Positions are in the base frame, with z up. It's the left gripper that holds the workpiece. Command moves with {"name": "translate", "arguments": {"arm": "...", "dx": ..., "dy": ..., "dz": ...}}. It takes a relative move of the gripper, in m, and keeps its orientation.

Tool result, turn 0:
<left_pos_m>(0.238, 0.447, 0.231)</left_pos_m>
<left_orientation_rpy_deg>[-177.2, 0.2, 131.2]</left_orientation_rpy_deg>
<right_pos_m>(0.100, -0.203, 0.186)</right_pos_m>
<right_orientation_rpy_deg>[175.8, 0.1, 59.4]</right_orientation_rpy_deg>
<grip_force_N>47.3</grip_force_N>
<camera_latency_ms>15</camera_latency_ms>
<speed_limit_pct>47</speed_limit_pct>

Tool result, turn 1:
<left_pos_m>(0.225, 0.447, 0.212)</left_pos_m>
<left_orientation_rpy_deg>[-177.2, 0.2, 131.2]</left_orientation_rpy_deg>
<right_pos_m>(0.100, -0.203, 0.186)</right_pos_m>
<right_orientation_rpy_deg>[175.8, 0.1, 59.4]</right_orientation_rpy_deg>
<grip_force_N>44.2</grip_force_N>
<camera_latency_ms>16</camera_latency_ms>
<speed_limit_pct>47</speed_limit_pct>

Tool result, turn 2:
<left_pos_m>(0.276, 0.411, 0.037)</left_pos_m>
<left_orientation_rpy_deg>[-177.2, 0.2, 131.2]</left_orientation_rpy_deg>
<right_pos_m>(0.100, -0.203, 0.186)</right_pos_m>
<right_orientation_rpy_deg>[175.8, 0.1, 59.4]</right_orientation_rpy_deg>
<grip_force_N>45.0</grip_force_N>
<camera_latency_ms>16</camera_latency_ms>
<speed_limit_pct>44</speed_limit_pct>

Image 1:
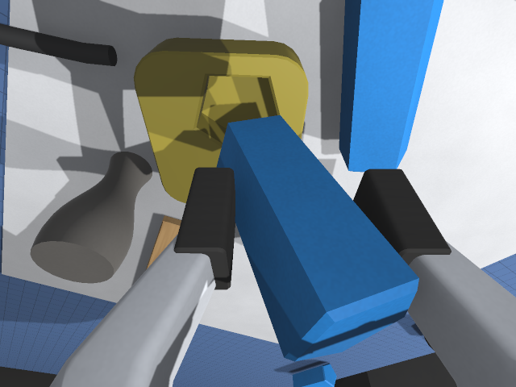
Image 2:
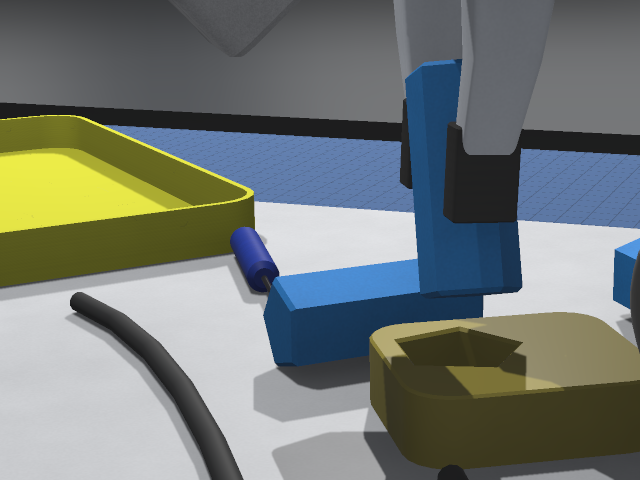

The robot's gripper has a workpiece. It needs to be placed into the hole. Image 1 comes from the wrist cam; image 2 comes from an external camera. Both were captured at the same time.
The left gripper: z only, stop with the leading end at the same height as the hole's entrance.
{"name": "translate", "arguments": {"arm": "left", "dx": 0.000, "dy": 0.000, "dz": -0.011}}
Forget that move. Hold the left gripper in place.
{"name": "translate", "arguments": {"arm": "left", "dx": 0.000, "dy": 0.000, "dz": 0.000}}
